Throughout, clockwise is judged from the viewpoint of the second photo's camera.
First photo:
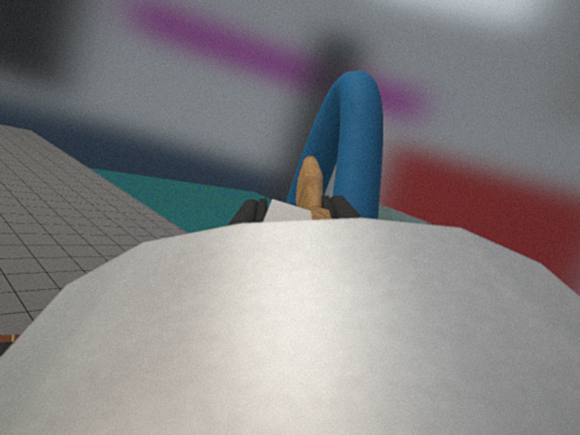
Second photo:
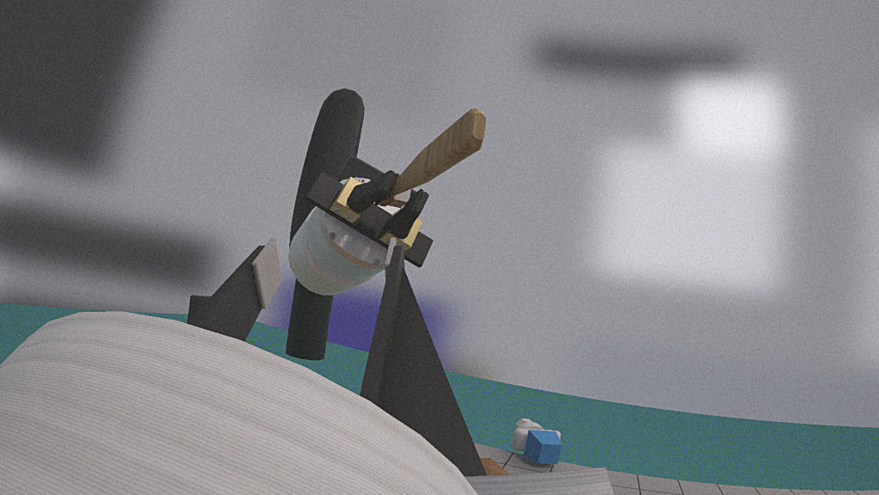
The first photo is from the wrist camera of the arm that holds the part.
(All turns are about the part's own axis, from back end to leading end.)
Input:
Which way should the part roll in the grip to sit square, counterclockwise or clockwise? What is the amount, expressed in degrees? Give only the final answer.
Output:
20 degrees clockwise
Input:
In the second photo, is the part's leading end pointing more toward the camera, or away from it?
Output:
toward
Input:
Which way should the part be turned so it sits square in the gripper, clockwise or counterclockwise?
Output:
clockwise
